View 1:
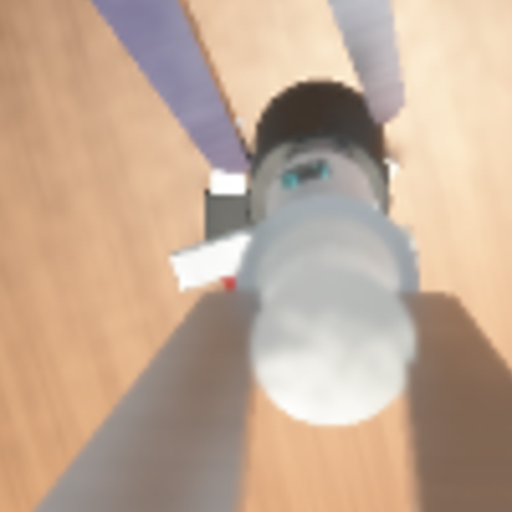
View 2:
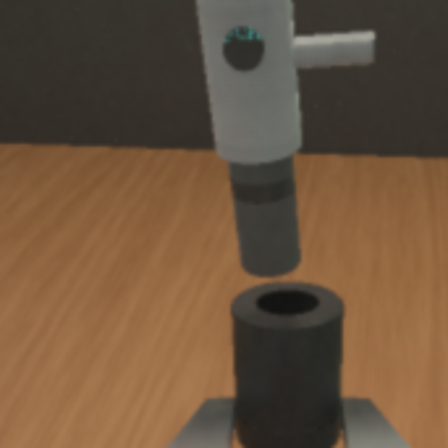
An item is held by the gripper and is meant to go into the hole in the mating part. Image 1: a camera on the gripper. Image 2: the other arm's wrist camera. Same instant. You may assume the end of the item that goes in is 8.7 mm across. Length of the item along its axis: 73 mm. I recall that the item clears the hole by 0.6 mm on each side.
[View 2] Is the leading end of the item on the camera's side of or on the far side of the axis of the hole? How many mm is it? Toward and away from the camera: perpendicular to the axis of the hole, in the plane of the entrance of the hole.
camera's side, 5.9 mm
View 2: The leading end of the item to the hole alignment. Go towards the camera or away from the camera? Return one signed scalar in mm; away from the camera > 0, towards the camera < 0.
5.9
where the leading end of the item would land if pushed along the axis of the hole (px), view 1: (318, 151)
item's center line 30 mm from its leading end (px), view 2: (248, 45)
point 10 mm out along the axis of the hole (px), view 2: (286, 239)
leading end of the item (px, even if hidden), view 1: (318, 175)
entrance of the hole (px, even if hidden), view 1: (318, 202)
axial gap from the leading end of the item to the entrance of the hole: 8.7 mm
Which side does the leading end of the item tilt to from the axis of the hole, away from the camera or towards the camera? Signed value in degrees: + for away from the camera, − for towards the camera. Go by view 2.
8
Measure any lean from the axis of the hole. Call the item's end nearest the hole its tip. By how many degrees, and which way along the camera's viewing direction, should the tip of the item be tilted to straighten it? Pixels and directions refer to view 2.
8° toward the camera
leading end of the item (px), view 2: (271, 263)
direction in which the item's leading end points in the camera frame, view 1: [-0.01, -0.25, 0.97]
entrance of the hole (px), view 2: (287, 302)
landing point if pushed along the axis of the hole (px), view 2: (272, 318)
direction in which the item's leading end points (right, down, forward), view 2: [0.08, 0.78, 0.63]
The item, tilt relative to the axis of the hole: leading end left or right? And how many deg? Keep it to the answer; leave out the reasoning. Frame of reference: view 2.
right, 4°
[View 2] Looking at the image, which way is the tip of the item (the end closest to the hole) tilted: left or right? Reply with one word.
right
